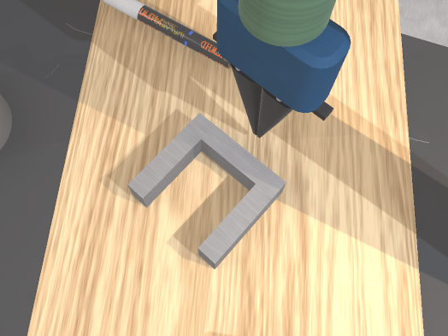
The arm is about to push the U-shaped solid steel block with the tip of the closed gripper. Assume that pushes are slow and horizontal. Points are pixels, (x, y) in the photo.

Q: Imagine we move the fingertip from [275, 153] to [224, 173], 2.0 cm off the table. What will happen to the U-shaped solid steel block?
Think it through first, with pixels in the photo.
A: In the photo, it goes mostly left.
The center of mass is at [214, 181].
The push's line passes through the center of mass.
Pushing left, through the center of mass, slides it with almost no turn.
Answer: It slides along with almost no turn.
